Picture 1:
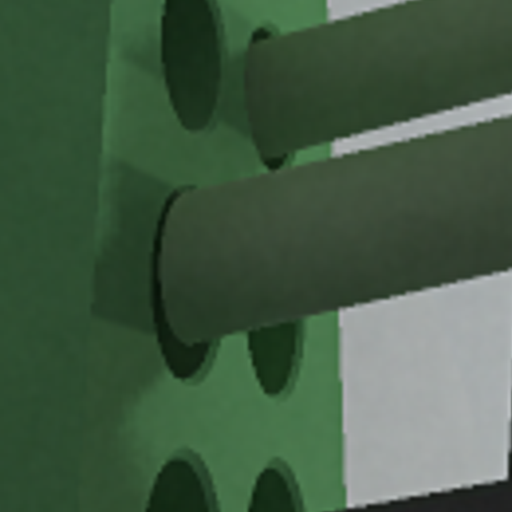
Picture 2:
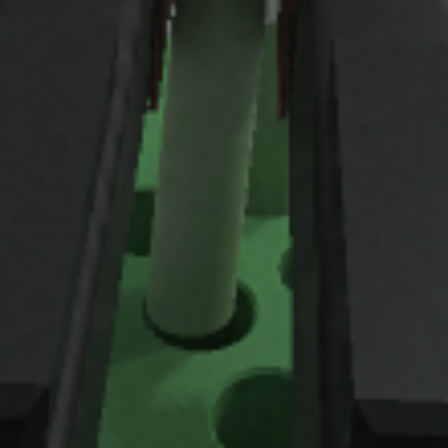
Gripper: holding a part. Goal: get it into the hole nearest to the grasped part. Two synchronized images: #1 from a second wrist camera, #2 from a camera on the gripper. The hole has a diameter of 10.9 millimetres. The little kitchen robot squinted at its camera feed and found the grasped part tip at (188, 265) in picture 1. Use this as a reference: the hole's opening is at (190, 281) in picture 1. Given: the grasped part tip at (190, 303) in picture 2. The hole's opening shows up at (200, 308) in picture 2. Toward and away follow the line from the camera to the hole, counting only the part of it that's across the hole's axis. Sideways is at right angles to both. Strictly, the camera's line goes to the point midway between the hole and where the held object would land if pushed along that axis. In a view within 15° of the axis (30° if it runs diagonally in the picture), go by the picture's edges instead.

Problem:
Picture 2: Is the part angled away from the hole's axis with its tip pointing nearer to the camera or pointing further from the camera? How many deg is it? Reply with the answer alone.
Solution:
1° further
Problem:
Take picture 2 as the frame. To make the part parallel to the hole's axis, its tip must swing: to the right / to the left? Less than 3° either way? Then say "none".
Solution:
none
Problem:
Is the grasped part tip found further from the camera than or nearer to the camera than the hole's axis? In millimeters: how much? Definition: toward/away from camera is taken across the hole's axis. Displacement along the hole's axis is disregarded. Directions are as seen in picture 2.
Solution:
0.3 mm further
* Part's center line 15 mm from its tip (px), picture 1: (392, 218)
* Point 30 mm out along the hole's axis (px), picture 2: (221, 43)
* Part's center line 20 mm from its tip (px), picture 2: (207, 131)
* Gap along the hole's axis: 0.3 mm
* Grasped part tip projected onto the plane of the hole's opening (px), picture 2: (189, 306)
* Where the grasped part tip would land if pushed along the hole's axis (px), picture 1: (185, 266)
